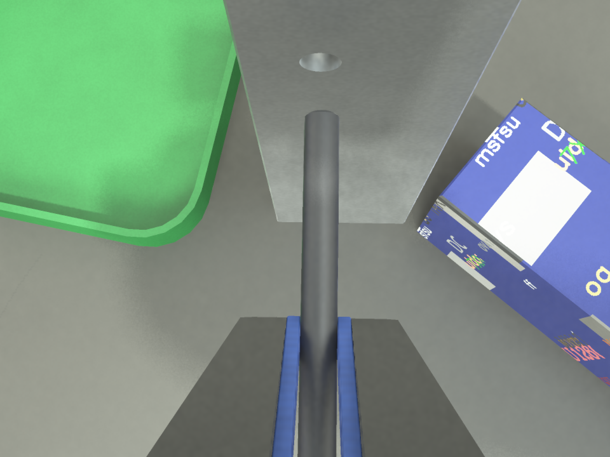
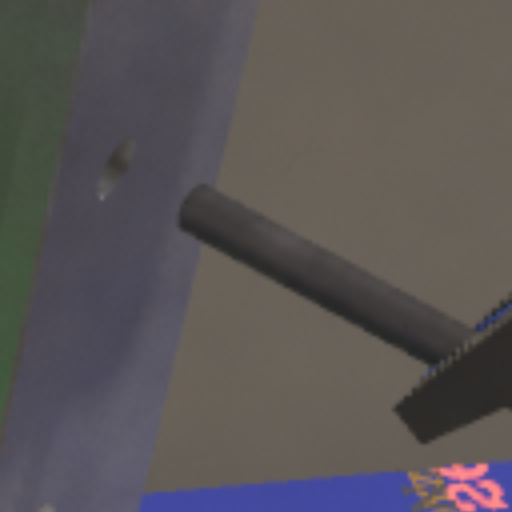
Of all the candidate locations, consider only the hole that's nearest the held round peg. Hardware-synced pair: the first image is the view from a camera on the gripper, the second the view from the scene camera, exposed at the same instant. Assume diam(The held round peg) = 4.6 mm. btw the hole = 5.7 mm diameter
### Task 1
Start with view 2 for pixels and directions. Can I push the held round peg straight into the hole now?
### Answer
Yes. It's lined up and straight, so guide it straight in.
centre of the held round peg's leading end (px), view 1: (322, 115)
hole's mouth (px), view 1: (320, 62)
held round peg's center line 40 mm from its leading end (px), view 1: (317, 429)
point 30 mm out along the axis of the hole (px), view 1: (317, 284)
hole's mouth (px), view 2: (115, 168)
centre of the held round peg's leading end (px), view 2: (189, 205)
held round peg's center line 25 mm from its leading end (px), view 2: (433, 337)
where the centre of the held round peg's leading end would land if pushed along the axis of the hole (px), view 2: (117, 166)
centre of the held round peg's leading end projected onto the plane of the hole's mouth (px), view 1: (322, 62)

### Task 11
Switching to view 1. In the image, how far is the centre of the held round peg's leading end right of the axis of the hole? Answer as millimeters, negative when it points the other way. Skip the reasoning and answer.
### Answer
0.3

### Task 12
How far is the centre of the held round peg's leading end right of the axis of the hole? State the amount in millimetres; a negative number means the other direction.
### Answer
0.3
